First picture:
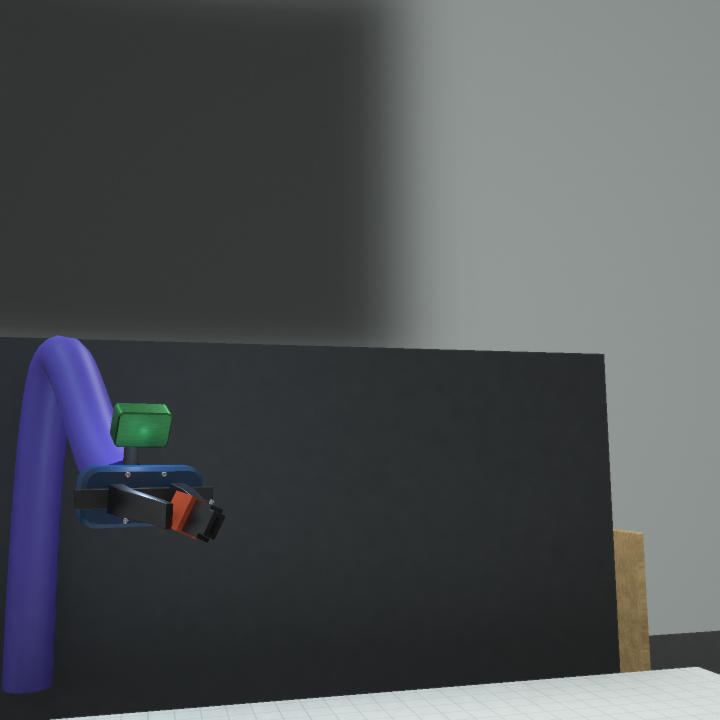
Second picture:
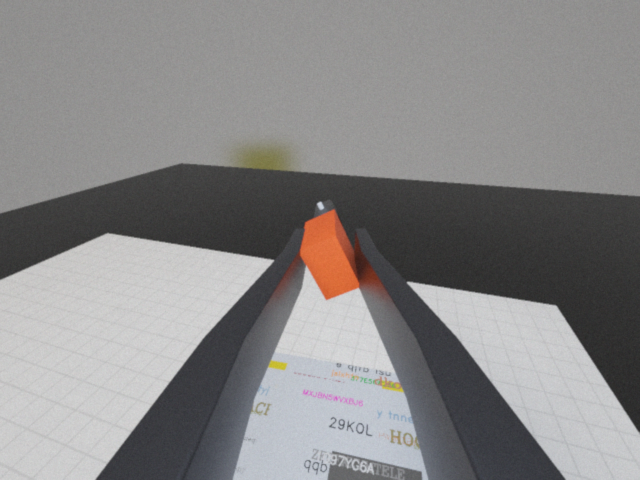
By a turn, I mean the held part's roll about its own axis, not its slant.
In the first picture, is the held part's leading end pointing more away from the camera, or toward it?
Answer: Toward
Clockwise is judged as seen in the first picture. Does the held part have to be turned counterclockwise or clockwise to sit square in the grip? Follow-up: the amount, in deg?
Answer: 24.8 deg counterclockwise
